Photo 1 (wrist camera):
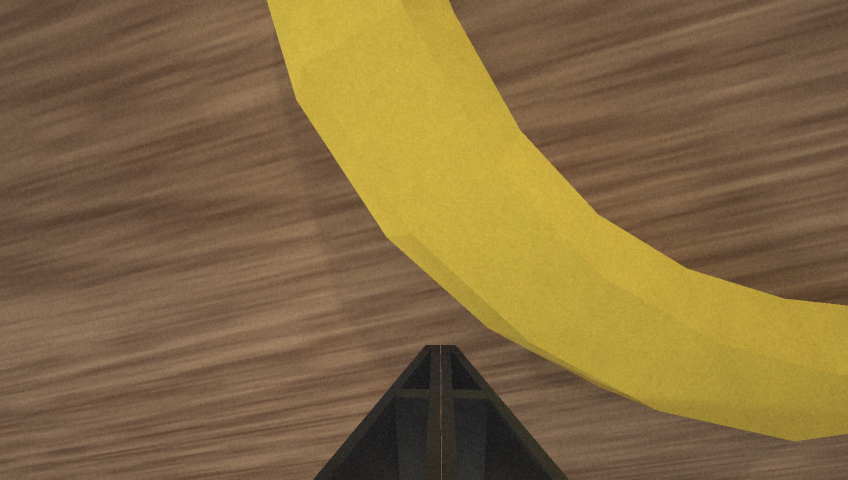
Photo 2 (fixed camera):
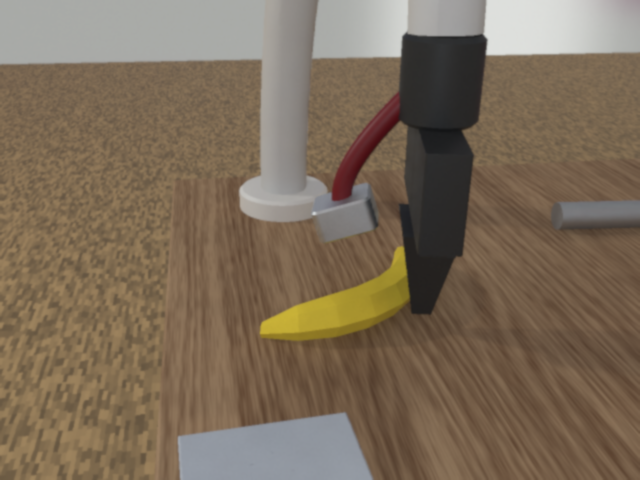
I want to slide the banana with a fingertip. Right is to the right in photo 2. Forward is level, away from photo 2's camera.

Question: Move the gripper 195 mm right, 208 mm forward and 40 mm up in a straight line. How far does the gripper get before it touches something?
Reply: All the way
